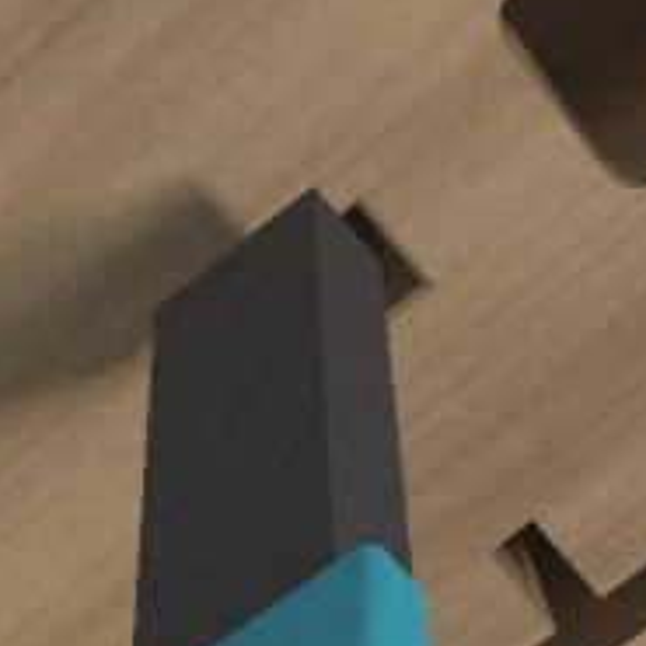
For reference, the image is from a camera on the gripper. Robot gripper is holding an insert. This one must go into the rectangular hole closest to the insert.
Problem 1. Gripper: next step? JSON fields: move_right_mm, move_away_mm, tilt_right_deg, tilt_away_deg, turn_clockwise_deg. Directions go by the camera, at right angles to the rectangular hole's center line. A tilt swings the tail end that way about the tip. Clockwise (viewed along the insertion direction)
{"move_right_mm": 2.3, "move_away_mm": 5.3, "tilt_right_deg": 5, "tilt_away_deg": -5, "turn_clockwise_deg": 0}
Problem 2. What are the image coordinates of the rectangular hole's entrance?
(311, 310)
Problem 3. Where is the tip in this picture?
(266, 280)
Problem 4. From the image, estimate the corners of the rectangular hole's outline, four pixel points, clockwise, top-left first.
(198, 334), (356, 204), (425, 285), (268, 411)
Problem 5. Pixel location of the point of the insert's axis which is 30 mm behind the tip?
(271, 536)
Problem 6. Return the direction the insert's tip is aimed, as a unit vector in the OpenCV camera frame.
[0.00, -0.59, 0.81]
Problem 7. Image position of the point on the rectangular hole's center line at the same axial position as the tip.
(321, 351)
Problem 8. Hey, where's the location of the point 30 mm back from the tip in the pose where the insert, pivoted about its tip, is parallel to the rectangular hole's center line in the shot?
(307, 482)
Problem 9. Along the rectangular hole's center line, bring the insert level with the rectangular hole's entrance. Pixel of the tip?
(259, 241)
